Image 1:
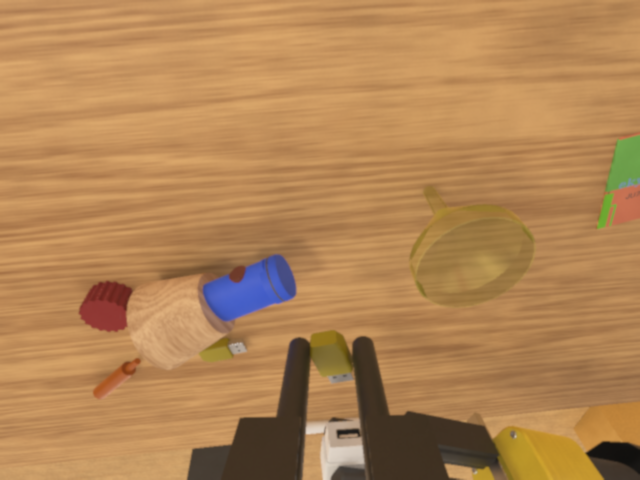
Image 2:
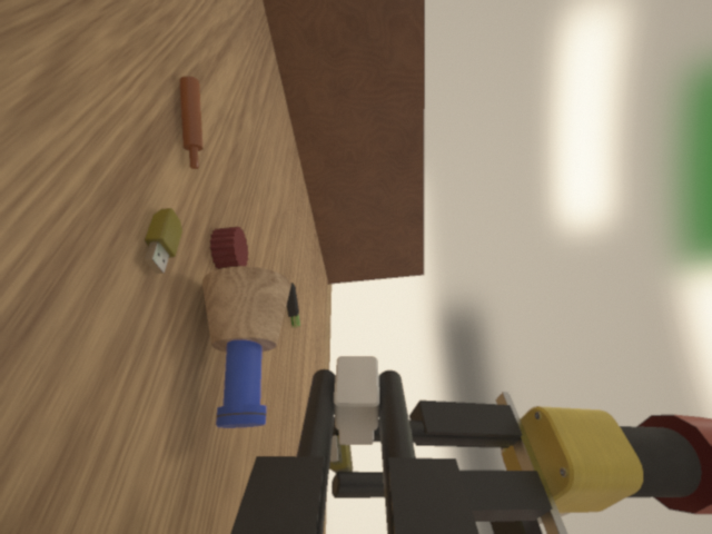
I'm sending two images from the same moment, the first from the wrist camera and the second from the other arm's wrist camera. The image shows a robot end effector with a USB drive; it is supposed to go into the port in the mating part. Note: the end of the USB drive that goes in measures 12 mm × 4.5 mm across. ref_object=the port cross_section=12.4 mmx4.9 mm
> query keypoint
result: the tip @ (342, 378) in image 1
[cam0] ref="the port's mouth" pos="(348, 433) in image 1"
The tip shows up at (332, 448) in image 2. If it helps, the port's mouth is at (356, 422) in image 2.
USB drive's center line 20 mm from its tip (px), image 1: (332, 357)
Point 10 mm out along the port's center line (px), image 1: (350, 421)
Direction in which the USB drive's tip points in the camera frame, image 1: [0.27, 0.72, 0.64]
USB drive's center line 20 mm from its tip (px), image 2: (339, 454)
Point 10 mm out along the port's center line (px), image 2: (356, 434)
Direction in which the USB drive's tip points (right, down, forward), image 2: [-0.13, -0.52, -0.84]
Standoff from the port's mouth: 29.7 mm
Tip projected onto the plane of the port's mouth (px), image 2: (331, 414)
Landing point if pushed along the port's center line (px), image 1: (337, 413)
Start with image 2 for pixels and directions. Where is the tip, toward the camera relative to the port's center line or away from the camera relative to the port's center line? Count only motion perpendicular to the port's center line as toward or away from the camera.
Away
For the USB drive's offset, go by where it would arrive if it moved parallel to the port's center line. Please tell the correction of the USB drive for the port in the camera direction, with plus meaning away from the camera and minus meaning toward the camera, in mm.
-4.7 mm
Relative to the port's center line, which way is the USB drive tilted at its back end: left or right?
Right
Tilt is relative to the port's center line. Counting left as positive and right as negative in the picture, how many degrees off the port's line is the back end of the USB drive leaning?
-9.0°
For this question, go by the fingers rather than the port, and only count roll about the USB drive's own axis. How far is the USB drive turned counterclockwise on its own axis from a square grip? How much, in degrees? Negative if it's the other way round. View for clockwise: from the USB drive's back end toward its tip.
0.7
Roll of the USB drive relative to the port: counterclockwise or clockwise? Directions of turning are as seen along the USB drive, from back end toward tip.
Clockwise
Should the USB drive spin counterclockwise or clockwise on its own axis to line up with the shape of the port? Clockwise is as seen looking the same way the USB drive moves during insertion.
Counterclockwise
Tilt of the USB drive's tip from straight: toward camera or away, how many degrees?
Toward, 19.8°
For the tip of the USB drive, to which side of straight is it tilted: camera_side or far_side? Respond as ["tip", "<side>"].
["tip", "camera_side"]
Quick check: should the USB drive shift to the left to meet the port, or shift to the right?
It should shift to the right.
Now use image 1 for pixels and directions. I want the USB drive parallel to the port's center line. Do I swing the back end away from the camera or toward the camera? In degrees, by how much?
13.9 degrees away
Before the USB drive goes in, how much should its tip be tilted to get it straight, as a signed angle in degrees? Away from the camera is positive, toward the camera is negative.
-13.9°
